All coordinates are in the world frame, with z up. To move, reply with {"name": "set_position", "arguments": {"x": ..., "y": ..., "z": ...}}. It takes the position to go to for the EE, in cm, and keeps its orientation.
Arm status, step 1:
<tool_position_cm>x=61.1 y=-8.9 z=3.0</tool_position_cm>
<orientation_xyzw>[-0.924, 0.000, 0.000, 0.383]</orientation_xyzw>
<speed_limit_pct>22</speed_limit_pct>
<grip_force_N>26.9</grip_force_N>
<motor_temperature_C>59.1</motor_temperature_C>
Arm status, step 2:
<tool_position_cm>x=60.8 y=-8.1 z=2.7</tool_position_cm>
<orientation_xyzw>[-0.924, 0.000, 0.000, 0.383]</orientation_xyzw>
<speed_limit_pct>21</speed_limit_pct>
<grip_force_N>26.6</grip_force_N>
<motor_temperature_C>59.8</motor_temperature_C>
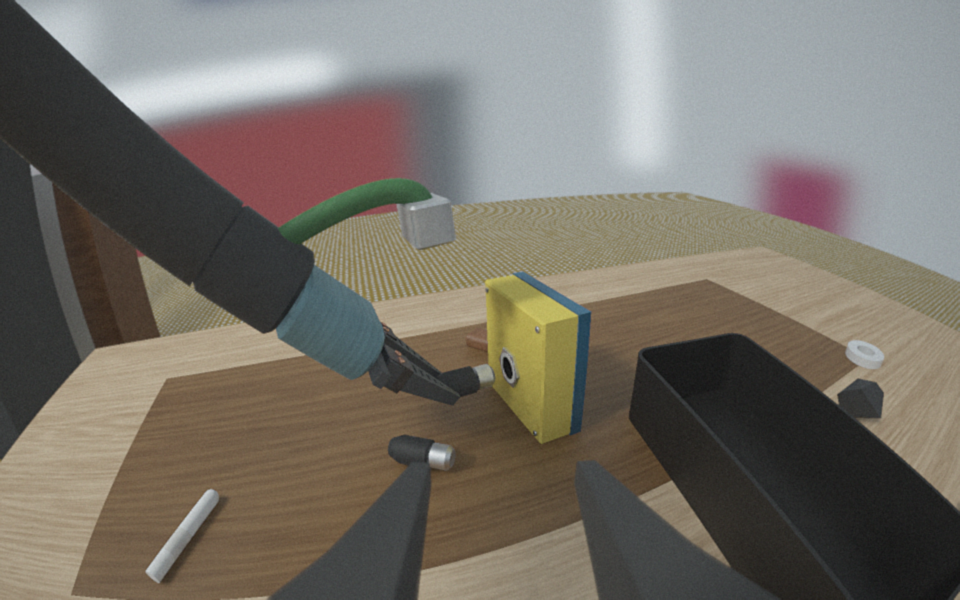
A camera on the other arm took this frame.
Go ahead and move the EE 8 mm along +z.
{"name": "set_position", "arguments": {"x": 60.8, "y": -8.1, "z": 3.5}}
